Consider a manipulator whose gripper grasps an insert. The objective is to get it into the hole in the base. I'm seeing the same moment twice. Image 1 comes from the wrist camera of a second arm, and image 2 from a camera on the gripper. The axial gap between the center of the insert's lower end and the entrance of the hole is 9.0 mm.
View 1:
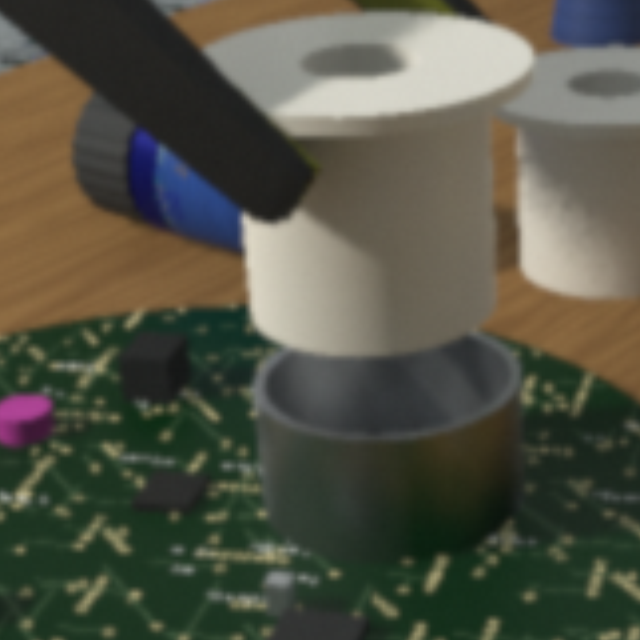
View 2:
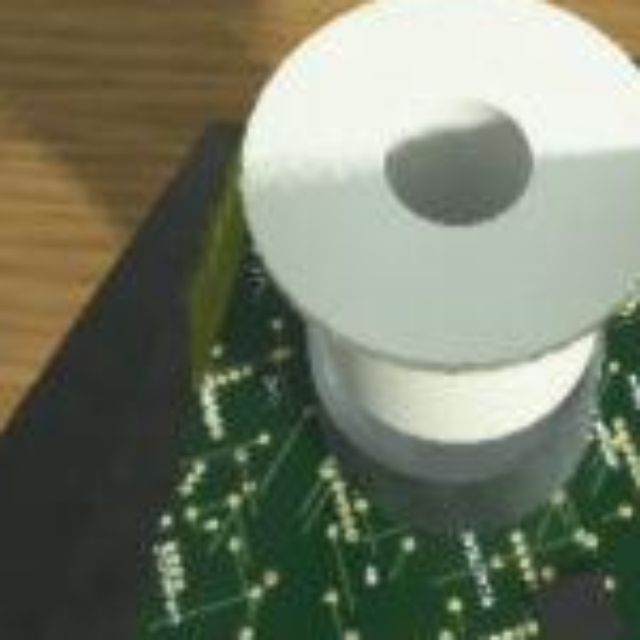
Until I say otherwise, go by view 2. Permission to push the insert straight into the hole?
Not yet. Move the insert 1.1 mm away from the camera. Then guide it straight in.

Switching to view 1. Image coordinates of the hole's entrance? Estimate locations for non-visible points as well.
x=387, y=376

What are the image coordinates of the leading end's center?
x=374, y=303

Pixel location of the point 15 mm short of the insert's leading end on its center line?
x=366, y=177

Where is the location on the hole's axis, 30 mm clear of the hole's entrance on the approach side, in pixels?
x=372, y=125

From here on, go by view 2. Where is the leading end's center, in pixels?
x=458, y=307

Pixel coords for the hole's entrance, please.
x=456, y=336

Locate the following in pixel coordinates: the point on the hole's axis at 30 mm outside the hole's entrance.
x=456, y=191

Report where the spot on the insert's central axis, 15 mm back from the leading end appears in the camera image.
x=458, y=234

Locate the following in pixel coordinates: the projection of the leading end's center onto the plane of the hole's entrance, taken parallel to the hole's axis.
x=458, y=346

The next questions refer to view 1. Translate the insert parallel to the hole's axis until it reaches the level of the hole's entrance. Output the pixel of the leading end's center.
x=379, y=375

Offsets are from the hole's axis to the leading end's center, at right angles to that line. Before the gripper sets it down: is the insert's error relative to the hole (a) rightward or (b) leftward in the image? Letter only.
b
